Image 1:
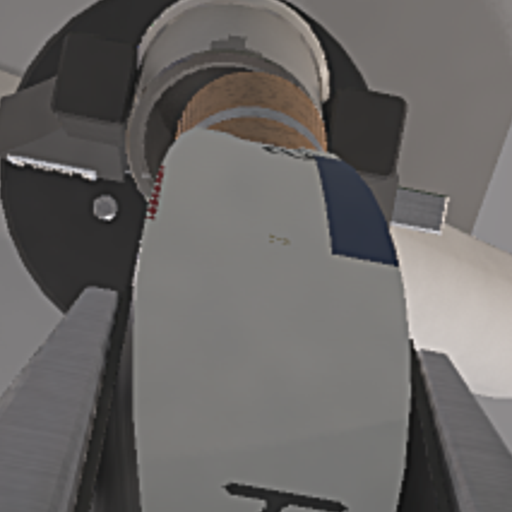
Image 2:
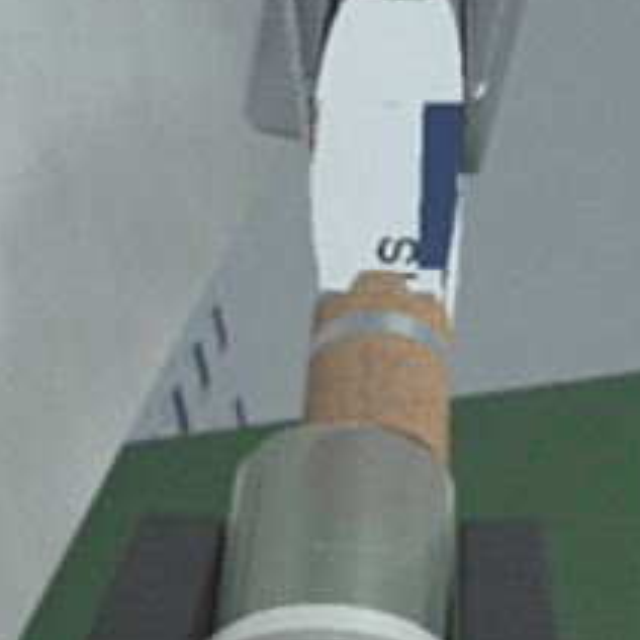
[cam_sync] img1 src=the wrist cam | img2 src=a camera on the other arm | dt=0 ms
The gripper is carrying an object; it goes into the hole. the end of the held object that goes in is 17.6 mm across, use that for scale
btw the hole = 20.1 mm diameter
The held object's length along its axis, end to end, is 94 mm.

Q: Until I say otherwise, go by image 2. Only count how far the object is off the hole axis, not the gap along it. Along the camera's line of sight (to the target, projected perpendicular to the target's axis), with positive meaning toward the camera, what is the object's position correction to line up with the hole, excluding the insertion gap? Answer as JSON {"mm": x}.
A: {"mm": 2.8}

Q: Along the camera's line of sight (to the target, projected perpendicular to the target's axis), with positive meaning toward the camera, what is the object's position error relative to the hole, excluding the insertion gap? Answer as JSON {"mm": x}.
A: {"mm": -2.8}

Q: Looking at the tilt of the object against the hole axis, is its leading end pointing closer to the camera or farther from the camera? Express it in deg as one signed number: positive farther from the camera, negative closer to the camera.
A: 0
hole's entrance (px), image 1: (225, 146)
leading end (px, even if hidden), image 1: (251, 141)
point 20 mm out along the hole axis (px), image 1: (220, 205)
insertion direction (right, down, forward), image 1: [-0.02, -0.34, 0.94]
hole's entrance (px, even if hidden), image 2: (345, 491)
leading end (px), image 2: (371, 473)
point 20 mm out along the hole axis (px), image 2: (355, 363)
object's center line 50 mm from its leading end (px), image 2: (388, 200)
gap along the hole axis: 0.51 cm
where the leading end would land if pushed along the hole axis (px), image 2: (369, 508)
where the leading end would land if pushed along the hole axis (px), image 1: (251, 127)
